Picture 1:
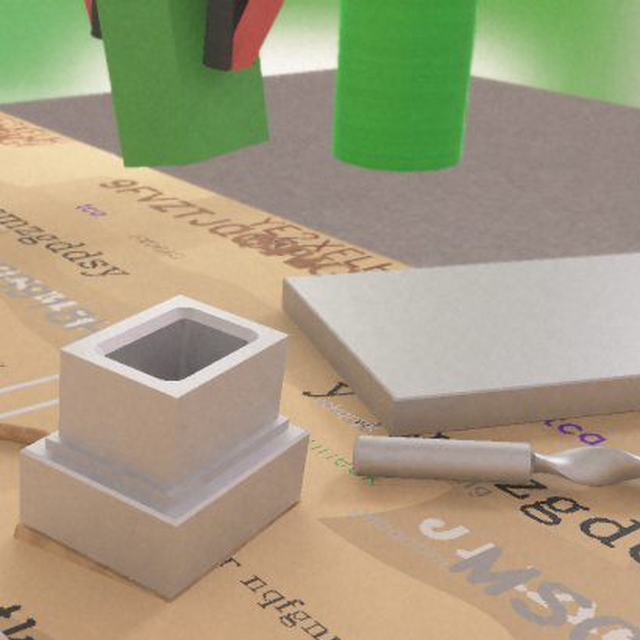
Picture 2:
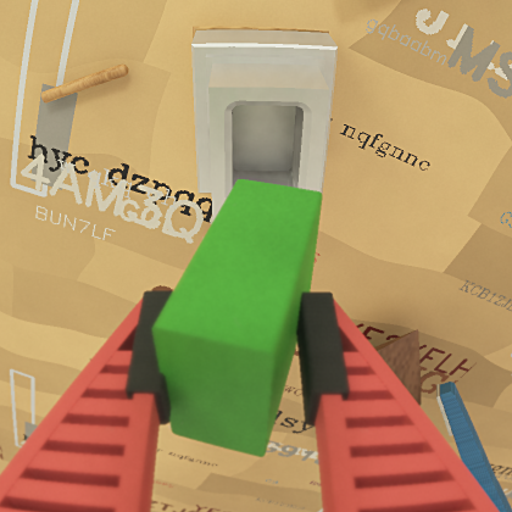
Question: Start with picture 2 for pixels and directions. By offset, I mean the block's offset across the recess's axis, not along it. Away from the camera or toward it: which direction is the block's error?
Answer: Toward the camera.
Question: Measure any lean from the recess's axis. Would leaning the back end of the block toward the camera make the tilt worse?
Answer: Yes
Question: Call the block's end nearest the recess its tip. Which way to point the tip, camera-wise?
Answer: Toward the camera.
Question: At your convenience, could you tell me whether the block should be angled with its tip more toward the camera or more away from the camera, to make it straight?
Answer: Toward
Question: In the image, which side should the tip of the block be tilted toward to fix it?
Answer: Left
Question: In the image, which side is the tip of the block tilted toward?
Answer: Right
